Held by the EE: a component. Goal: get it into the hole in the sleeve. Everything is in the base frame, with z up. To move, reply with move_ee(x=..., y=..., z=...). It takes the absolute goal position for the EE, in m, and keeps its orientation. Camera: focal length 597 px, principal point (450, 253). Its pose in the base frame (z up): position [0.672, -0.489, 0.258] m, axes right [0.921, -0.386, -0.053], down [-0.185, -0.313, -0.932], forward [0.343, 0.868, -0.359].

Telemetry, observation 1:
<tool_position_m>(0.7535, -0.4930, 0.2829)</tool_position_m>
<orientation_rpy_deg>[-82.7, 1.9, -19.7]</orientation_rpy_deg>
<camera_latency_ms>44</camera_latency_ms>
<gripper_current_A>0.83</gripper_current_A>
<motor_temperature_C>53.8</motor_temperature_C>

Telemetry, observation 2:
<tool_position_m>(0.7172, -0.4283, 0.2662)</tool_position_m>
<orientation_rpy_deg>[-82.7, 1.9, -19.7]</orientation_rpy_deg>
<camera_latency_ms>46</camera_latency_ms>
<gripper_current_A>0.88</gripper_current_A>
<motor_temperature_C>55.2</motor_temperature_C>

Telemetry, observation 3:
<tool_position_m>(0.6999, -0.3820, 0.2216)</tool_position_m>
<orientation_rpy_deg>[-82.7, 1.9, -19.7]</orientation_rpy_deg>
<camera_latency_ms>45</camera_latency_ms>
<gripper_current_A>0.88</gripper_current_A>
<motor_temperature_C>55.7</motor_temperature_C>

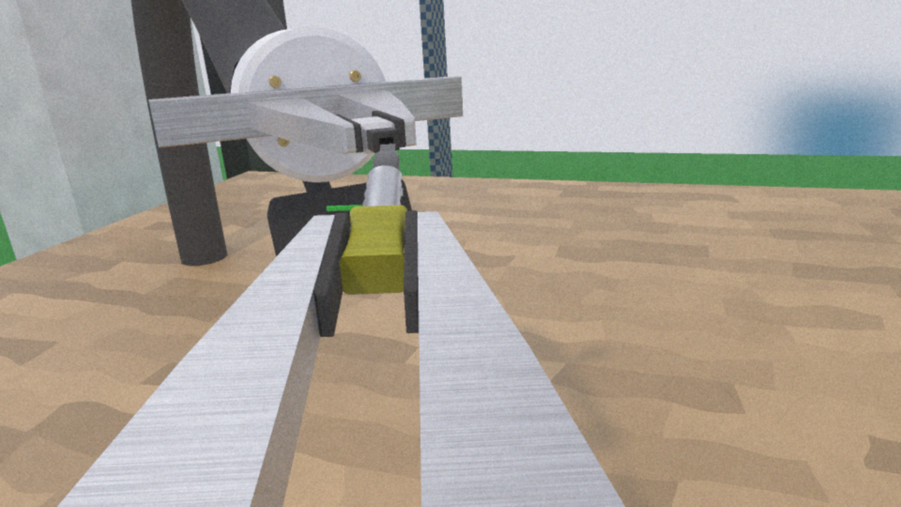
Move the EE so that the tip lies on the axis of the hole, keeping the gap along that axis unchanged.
move_ee(x=0.7023, y=-0.3820, z=0.2216)

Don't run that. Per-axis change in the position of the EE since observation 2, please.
(-0.0173, 0.0463, -0.0446)

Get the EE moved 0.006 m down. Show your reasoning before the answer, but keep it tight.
Now at (0.6999, -0.3820, 0.2216)
Move by (0.0000, 0.0000, -0.0060)
x: 0.6999 + 0.0000 = 0.6999
y: -0.3820 + 0.0000 = -0.3820
z: 0.2216 - 0.0060 = 0.2156
Final answer: move_ee(x=0.6999, y=-0.3820, z=0.2156)

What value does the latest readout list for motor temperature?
55.7 C
